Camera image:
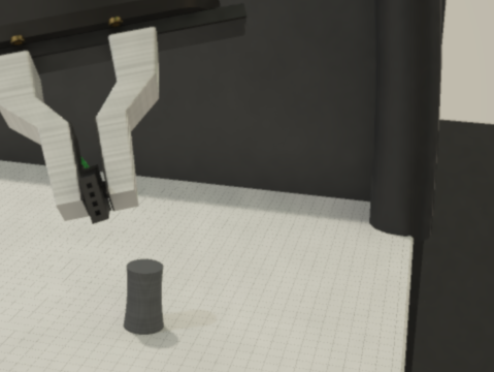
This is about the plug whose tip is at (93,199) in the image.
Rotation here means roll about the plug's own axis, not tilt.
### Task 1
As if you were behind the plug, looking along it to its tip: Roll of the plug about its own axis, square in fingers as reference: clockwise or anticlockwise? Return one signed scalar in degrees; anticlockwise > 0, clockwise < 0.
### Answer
-6.1
